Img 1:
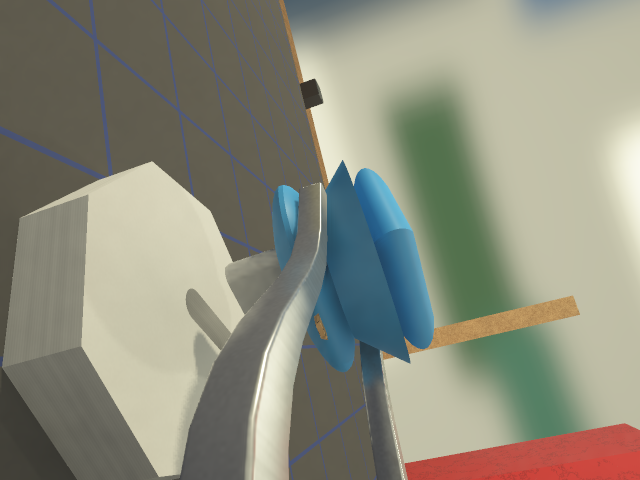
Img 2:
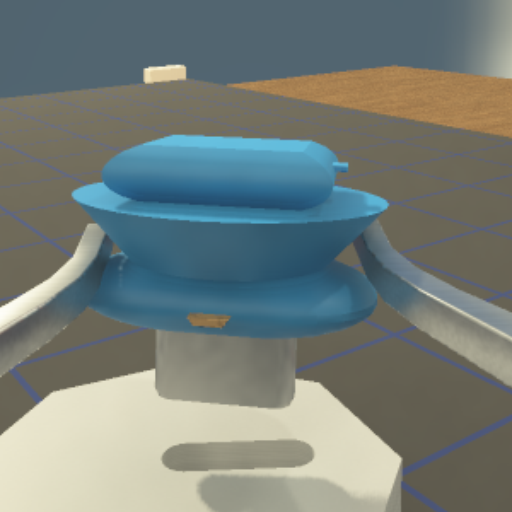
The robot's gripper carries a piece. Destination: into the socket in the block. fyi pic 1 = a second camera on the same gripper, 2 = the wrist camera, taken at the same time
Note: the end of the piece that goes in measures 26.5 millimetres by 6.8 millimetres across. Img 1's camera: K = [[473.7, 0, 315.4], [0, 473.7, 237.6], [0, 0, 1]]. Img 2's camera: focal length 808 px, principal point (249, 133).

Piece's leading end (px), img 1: (243, 304)
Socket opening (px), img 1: (212, 325)
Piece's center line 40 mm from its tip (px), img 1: (381, 259)
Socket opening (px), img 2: (238, 455)
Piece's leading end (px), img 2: (223, 397)
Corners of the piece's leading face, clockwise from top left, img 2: (163, 385), (291, 396), (288, 410), (155, 398)
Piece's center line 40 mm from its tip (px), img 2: (230, 185)
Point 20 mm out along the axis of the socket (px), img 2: (235, 355)
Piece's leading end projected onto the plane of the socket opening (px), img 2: (225, 447)
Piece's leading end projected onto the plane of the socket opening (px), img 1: (209, 313)
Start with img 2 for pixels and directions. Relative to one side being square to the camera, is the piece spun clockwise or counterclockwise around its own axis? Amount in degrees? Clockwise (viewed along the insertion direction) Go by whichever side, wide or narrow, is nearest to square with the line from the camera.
Clockwise, 9°
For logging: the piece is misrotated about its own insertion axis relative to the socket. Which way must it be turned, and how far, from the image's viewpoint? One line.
counterclockwise 10 degrees
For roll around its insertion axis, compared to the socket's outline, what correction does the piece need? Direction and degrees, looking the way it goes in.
Counterclockwise 10°
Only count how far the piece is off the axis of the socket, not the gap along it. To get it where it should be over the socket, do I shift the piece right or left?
right
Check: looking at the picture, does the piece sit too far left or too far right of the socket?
Too far left
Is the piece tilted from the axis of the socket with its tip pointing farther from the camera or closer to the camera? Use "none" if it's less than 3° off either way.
Closer
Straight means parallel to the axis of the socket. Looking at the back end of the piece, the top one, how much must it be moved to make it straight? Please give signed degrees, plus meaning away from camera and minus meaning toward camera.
-7°
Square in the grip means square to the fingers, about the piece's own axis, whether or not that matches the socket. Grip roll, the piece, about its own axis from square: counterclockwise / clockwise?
Clockwise
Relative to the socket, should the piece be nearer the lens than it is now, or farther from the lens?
Nearer
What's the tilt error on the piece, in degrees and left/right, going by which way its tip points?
4° left
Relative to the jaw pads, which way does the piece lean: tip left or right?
Left
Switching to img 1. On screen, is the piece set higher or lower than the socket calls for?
higher
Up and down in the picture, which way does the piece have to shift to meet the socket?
Down
